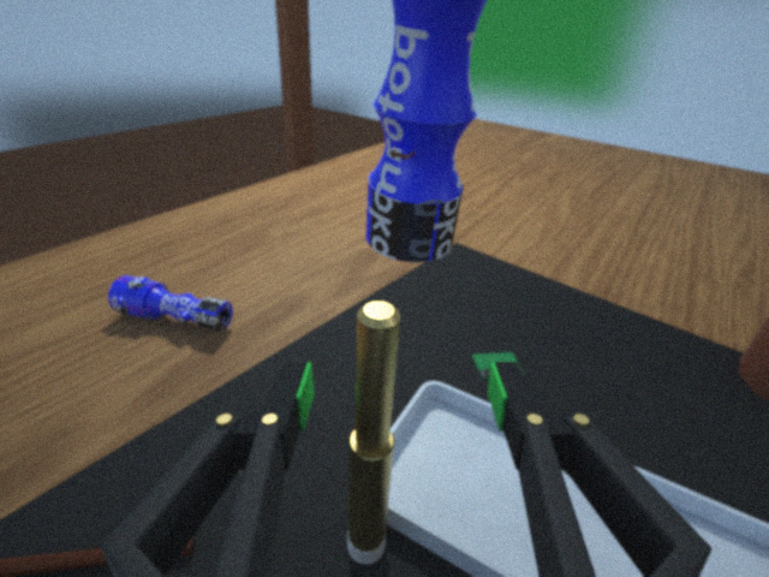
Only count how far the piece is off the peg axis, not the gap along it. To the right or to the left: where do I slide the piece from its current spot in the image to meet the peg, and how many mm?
To the left, 7 mm

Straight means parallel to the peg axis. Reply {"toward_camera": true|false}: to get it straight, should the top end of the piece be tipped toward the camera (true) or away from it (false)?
{"toward_camera": false}

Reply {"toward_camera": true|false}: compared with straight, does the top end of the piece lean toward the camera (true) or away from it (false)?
{"toward_camera": true}

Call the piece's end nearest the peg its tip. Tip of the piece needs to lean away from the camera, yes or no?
No

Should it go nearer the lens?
No
